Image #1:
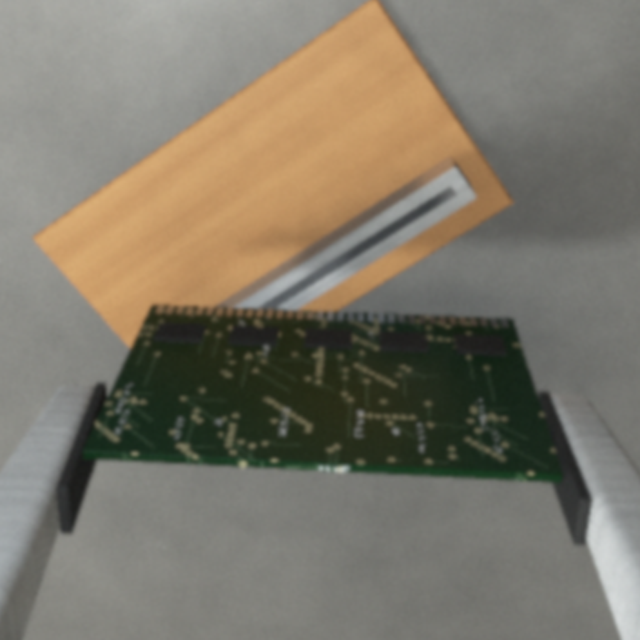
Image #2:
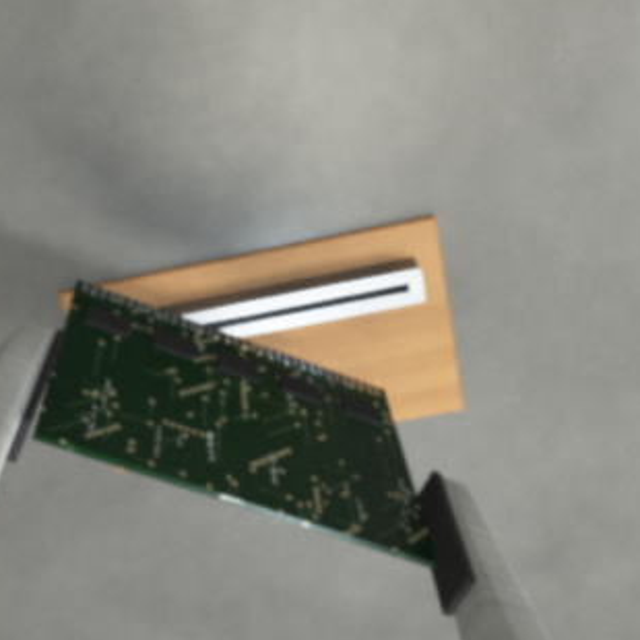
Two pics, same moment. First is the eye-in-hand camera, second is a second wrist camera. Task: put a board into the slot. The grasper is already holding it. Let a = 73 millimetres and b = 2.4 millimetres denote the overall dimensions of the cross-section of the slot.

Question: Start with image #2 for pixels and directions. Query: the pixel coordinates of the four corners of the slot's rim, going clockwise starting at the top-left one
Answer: x=103, y=342, x=405, y=283, x=407, y=292, x=105, y=351

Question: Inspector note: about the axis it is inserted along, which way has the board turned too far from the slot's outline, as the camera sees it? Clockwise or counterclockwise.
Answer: clockwise

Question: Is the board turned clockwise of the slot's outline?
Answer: Yes.

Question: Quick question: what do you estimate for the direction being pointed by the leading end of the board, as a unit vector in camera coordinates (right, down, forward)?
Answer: [-0.01, -0.44, 0.90]

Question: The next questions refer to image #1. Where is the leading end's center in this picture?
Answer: x=330, y=314

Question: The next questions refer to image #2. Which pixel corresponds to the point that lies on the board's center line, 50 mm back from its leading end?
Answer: x=242, y=496

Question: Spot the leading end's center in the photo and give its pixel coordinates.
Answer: x=234, y=338

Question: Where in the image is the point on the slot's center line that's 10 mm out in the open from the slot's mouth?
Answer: x=253, y=338

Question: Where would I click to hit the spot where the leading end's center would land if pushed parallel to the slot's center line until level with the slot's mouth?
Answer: x=234, y=309

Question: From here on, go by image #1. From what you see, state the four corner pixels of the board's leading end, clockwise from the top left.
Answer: x=158, y=304, x=505, y=317, x=504, y=324, x=159, y=311

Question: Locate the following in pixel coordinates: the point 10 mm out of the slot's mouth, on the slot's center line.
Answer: x=307, y=303

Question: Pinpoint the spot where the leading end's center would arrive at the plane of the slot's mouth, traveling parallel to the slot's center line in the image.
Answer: x=329, y=283

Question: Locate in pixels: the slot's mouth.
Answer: x=307, y=282

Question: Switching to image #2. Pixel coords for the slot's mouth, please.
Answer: x=252, y=318

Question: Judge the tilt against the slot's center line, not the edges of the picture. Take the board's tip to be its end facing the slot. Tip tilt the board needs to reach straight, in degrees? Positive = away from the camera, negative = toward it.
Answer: +3°

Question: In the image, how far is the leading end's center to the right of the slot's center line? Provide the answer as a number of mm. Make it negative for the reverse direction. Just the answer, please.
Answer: -4.1

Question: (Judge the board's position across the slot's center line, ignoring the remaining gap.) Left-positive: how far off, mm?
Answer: 4.1 mm

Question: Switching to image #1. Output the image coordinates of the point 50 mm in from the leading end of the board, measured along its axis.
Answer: x=319, y=459

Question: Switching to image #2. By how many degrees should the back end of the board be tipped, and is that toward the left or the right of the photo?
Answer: 2°, toward the left.

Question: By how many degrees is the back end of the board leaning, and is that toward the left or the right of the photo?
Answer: 2°, toward the right.

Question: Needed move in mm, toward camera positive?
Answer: -2.2 mm

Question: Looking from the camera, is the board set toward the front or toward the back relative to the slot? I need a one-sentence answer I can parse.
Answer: It is set toward the front.
